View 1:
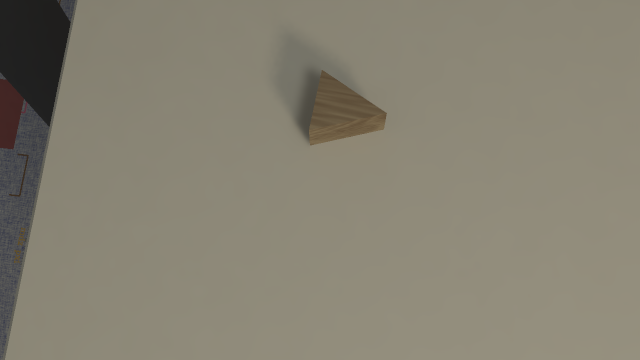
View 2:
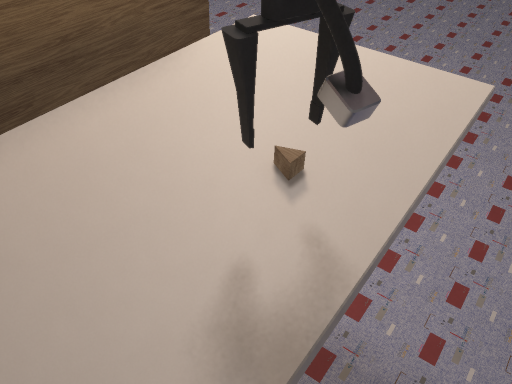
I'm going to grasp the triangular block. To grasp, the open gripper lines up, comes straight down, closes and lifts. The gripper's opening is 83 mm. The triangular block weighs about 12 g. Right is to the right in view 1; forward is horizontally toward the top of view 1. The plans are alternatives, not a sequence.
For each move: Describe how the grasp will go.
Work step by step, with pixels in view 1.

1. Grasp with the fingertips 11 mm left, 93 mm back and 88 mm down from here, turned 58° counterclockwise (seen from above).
Open fingertips: [248, 82] and [324, 212]
Their height above the table: 20 mm
Way in: clear.
Between the pads: nothing. They close 6 mm to the side of it.
Answer: The fingers miss it, and close on air.

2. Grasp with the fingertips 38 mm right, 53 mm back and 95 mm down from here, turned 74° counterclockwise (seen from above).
Open fingertips: [321, 30] and [429, 130]
Their height above the table: 13 mm
Way in: clear.
Between the pads: nothing. They close 6 mm to the side of it.
Answer: The fingers miss it, and close on air.

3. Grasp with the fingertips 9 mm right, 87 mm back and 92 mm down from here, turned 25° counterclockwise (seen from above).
Open fingertips: [319, 212] and [327, 64]
Their height above the table: 17 mm
Way in: clear.
The fingers overlap it by 13 mm from their tips.
Width at the pads: 33 mm
Once gripped, the pads press on it head-on.
Weight: about 12 g
Center of mass: [338, 112], 9 mm horizontally from the middle of where it's gripped
The pads can hold that.
Answer: It's held firmly, and lifts cleanly.
